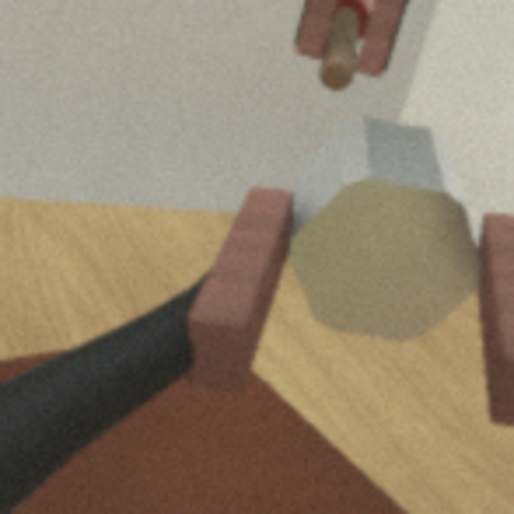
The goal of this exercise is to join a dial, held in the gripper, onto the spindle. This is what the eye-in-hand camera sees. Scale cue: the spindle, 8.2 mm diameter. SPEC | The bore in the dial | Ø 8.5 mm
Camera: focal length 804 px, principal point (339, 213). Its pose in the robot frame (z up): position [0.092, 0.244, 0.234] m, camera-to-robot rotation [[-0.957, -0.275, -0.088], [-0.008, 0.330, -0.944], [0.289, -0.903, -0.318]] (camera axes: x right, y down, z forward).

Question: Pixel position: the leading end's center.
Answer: (378, 191)
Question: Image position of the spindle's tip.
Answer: (336, 75)
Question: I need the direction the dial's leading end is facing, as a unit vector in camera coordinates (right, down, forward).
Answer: [-0.01, -0.48, 0.88]
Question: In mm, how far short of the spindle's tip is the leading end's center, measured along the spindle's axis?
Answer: Hard to tell from this far: about 49 to 69 mm. A closer look would settle it.
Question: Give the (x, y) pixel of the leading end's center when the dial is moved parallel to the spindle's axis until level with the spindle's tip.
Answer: (380, 73)
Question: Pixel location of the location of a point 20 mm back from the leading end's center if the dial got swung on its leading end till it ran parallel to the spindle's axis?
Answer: (377, 254)
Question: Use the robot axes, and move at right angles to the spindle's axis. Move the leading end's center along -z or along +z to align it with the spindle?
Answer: -z
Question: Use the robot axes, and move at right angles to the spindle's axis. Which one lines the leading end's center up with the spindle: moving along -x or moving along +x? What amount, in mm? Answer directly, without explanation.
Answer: +x, 9.7 mm
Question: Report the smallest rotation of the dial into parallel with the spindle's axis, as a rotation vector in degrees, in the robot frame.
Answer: [0, -1, -3]
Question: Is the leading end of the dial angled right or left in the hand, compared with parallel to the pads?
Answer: Left
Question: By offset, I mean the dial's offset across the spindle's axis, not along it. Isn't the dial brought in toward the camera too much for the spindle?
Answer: Yes
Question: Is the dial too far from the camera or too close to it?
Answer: Too close to the camera, by 1.6 mm.
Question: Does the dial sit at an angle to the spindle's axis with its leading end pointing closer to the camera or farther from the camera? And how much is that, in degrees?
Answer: Closer, 1 degree
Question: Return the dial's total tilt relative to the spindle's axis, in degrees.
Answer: 4 degrees
